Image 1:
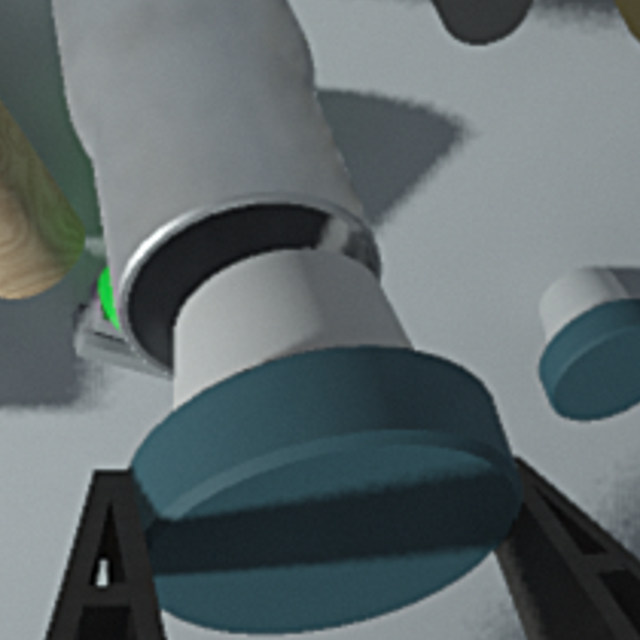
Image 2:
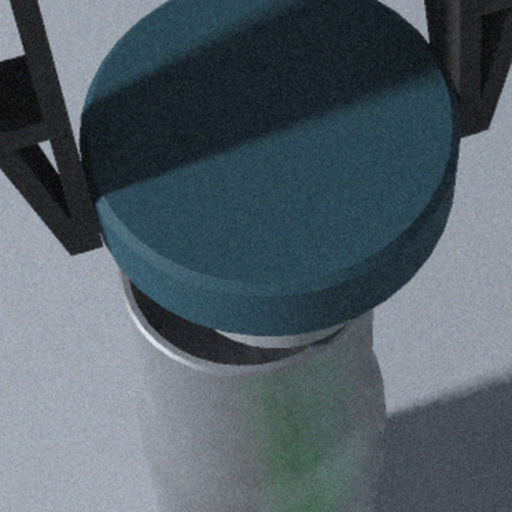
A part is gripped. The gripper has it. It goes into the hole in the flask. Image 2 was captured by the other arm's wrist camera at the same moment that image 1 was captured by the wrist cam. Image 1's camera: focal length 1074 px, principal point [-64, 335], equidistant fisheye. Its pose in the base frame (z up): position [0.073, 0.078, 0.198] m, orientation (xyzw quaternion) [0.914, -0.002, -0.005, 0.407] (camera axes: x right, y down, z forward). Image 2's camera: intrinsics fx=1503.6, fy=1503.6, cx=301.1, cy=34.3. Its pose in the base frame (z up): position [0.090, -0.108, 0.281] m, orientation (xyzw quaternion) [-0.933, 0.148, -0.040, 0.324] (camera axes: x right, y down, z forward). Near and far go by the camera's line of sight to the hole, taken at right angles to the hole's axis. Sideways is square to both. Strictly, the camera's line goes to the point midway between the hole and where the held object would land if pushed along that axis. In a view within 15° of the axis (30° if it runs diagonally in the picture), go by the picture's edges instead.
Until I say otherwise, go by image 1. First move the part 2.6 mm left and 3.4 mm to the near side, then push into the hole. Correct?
Yes. It's already straight, so go ahead.
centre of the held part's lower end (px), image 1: [281, 325]
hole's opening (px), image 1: [251, 298]
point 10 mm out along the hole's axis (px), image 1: [267, 361]
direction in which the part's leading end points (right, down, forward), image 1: [0.01, -0.77, 0.64]
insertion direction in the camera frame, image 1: [0.01, -0.74, 0.67]
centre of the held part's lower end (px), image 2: [278, 252]
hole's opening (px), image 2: [246, 256]
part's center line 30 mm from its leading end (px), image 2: [269, 124]
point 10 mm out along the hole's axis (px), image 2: [242, 215]
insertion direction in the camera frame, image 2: [0.02, 0.62, 0.79]
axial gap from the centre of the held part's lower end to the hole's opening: 2.5 mm
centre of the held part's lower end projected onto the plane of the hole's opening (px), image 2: [278, 261]
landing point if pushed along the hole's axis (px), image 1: [277, 310]
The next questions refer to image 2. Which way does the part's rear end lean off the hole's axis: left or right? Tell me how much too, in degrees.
0°
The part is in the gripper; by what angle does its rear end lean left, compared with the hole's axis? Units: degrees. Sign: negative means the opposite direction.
0
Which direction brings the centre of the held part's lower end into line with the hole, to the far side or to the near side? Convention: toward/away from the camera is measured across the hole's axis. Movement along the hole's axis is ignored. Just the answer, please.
far side
